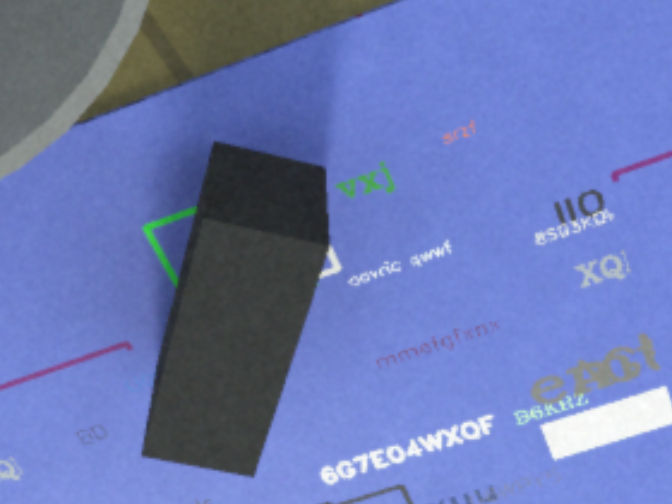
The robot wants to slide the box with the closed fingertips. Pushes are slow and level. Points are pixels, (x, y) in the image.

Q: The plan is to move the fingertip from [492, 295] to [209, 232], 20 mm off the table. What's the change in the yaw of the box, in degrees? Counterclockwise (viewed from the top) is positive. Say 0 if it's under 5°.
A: 49
